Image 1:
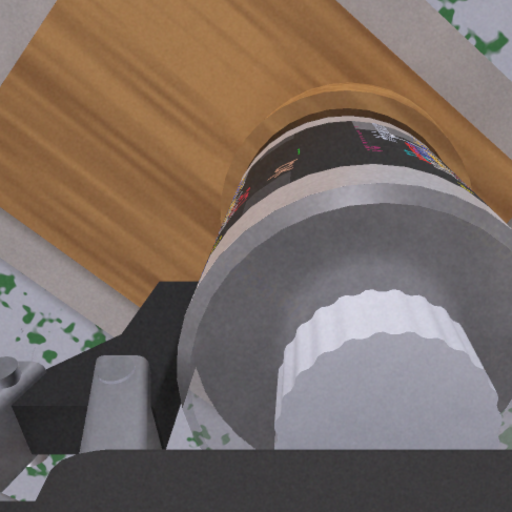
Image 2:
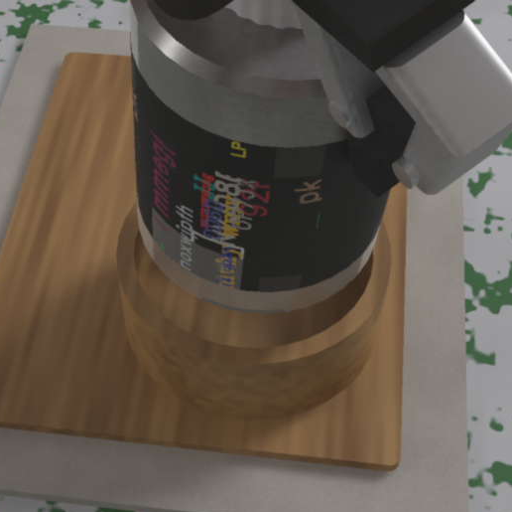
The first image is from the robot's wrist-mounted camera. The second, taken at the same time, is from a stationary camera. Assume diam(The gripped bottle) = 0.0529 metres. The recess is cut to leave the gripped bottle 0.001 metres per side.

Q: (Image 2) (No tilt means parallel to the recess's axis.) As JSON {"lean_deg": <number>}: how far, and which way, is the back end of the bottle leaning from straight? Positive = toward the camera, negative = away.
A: {"lean_deg": 4}
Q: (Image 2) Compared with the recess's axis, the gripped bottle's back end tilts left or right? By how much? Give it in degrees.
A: 3 deg right
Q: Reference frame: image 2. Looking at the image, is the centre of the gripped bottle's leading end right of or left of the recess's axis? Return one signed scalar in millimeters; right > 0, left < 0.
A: 0.7
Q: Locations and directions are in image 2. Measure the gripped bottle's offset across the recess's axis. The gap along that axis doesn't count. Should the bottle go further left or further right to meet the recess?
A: left
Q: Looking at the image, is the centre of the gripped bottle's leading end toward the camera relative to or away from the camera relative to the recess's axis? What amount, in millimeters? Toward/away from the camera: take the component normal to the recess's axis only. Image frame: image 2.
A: 0.4 mm away
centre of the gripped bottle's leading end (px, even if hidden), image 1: (346, 230)
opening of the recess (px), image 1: (347, 220)
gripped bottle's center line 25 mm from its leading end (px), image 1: (354, 268)
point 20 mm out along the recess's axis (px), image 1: (344, 246)
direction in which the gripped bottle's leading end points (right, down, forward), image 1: [-0.09, -0.32, 0.94]
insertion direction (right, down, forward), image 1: [0.00, -0.32, 0.95]
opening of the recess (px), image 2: (253, 248)
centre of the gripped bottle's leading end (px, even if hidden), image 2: (257, 216)
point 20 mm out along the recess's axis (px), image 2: (254, 189)
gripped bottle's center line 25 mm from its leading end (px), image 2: (265, 141)
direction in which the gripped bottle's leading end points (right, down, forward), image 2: [-0.02, 0.55, 0.84]
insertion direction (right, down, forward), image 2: [0.03, 0.61, 0.79]
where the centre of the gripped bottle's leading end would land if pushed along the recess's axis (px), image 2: (256, 247)
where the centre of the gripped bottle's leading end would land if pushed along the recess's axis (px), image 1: (347, 217)
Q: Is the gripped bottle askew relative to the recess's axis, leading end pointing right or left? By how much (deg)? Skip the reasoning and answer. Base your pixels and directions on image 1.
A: 5 deg left
